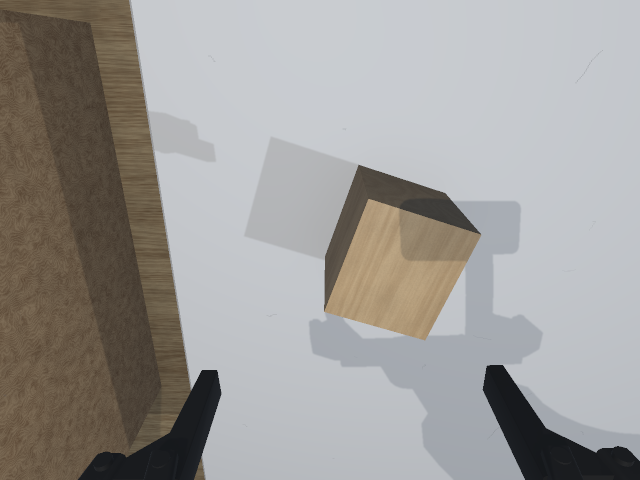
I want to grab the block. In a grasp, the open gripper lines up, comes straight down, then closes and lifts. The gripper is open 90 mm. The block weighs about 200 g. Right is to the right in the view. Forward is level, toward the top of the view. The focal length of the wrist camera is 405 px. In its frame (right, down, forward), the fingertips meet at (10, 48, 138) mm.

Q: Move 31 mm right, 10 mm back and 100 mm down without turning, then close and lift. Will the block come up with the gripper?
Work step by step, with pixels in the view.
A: Open fingertips: (317, 270) and (474, 267)
Their height above the table: 62 mm
Way in: clear.
The fingers overlap it by 10 mm from their tips.
Width at the pads: 70 mm
Once gripped, the pads press on it about 20° from head-on.
Weight: about 200 g
Center of mass: (389, 247), 1 mm horizontally from the middle of where it's gripped
The pads can hold that.
Answer: Yes

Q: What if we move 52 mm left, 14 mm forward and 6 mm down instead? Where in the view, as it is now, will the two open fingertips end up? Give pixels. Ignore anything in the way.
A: (69, 338) and (330, 333)

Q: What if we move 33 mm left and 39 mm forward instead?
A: (99, 282) and (396, 275)

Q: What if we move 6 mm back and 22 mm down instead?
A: (234, 354) and (462, 350)

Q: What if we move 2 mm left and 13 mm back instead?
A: (217, 410) and (472, 407)

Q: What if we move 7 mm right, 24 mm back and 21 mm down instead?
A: (253, 389) and (473, 386)

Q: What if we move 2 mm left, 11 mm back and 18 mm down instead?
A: (229, 369) and (459, 365)
